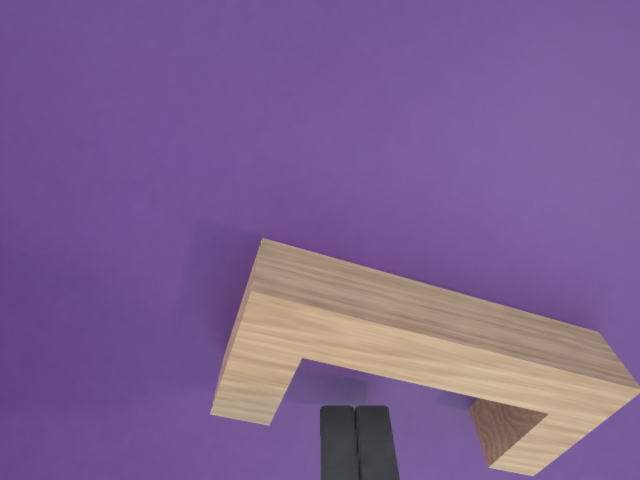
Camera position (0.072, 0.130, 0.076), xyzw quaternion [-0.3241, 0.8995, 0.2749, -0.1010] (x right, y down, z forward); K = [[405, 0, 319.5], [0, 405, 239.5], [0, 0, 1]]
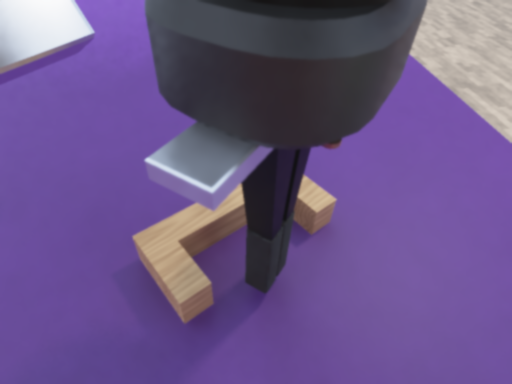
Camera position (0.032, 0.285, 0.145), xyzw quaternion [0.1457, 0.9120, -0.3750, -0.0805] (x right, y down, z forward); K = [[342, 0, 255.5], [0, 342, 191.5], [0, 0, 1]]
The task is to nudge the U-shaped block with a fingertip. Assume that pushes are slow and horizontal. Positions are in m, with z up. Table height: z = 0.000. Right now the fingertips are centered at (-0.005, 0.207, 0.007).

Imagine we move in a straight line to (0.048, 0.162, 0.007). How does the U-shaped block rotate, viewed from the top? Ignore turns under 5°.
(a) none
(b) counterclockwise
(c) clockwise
c

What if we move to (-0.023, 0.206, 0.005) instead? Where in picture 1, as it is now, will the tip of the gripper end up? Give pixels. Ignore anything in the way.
(396, 429)
